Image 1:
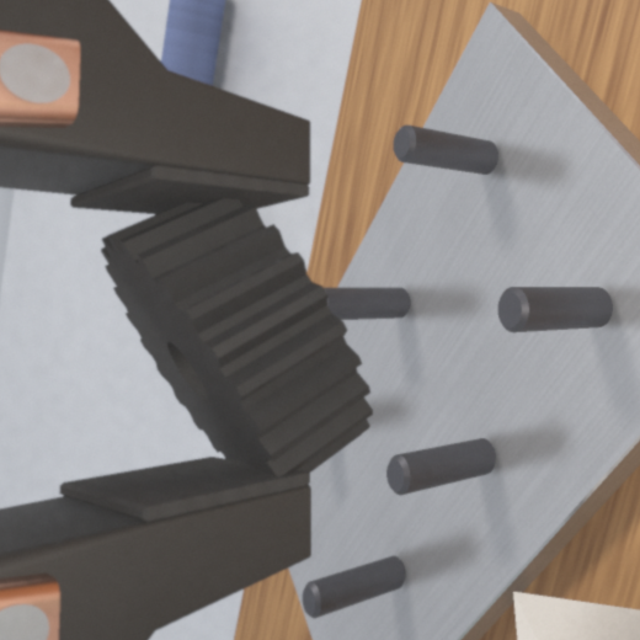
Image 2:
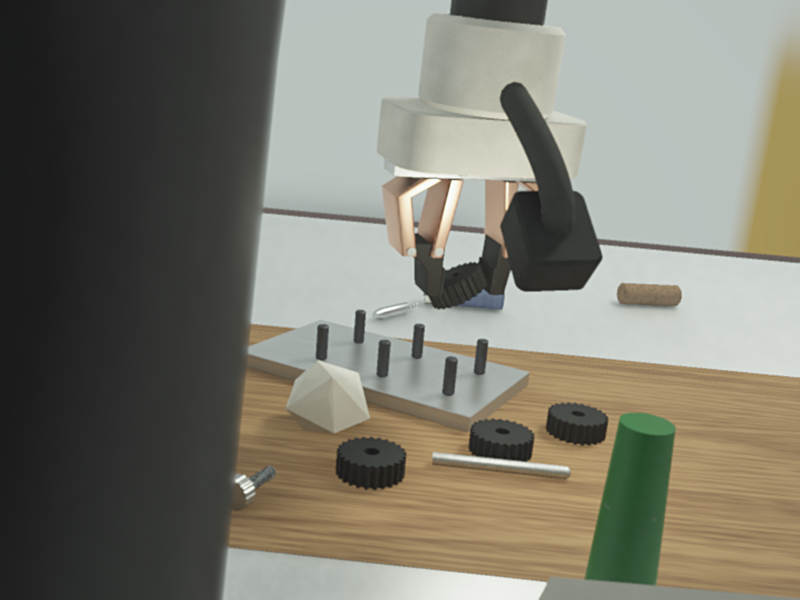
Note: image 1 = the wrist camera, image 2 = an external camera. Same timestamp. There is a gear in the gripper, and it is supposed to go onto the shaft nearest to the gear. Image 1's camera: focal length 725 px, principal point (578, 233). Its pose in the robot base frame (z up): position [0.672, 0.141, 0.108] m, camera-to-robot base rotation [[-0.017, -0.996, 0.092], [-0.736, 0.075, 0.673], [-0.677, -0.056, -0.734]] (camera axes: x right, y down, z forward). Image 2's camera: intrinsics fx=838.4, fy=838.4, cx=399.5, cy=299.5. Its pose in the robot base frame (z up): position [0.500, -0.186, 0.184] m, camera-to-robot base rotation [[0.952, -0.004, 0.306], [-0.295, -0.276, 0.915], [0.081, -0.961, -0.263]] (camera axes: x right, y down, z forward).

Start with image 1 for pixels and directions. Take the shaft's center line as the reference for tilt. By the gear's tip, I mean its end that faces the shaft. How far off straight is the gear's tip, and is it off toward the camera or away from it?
6.7°, toward the camera
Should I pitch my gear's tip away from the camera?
Yes.
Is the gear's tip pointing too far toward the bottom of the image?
No
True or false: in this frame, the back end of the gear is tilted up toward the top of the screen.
False
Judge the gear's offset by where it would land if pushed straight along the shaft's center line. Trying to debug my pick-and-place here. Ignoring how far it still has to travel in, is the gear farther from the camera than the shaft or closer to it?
Closer
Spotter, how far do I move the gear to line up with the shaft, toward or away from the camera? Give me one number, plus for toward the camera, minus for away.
-3.0 mm
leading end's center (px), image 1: (283, 317)
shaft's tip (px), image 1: (509, 309)
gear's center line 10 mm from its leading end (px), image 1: (199, 365)
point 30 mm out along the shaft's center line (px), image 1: (332, 314)
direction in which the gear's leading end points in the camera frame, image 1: [0.65, -0.45, 0.62]
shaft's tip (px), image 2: (451, 357)
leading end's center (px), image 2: (460, 294)
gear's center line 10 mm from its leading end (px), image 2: (452, 278)
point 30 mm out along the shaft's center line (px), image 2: (457, 306)
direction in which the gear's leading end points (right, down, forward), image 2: [0.42, 0.86, 0.29]
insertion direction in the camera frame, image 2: [-0.08, 0.96, 0.26]
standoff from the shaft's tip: 37.8 mm
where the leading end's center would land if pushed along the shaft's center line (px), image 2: (453, 359)
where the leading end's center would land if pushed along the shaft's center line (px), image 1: (522, 310)
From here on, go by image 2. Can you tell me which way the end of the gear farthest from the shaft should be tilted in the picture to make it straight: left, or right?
Right
